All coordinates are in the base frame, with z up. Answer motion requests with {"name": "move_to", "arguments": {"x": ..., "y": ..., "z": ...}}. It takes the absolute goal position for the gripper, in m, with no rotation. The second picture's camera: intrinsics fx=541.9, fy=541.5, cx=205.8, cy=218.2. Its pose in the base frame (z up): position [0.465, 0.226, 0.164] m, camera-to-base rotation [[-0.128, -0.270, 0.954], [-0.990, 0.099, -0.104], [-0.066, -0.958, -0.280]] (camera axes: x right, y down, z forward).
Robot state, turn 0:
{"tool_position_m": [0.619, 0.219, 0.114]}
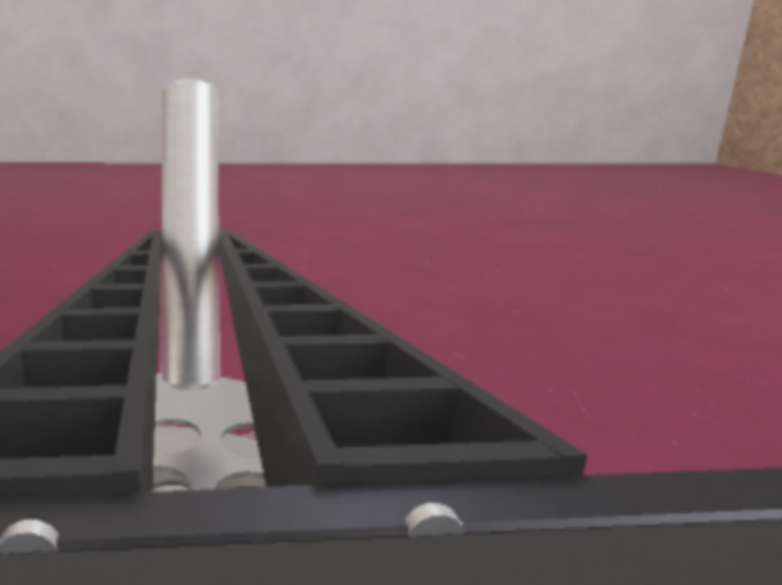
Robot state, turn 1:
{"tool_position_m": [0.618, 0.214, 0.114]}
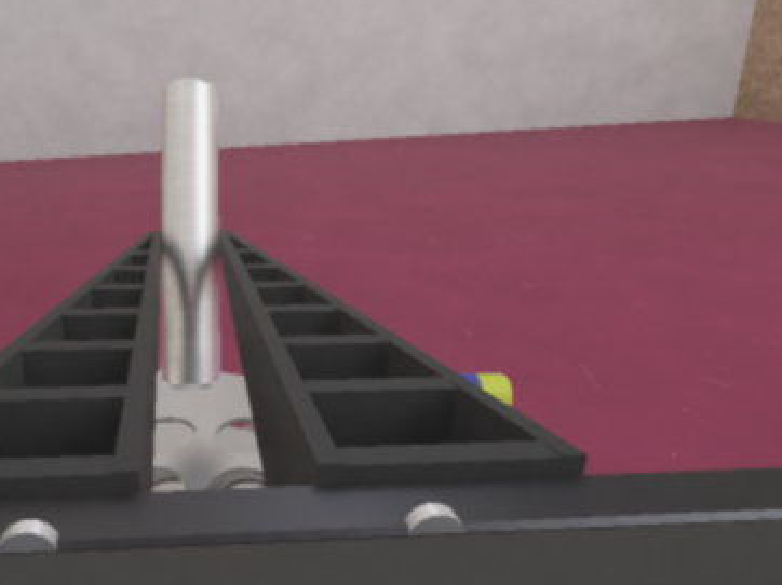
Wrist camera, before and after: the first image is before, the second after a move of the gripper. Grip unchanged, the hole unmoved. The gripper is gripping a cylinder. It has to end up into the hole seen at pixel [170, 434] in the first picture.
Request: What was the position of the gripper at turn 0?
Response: [0.619, 0.219, 0.114]
